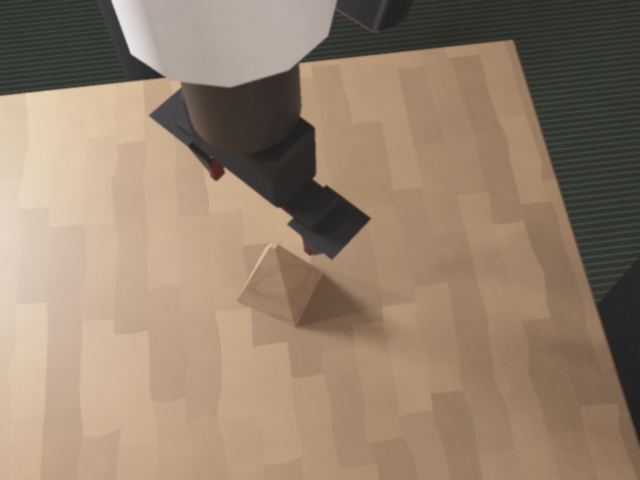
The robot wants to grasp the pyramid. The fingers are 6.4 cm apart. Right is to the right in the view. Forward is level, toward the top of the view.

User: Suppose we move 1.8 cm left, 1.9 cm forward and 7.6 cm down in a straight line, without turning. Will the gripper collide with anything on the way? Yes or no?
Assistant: Yes
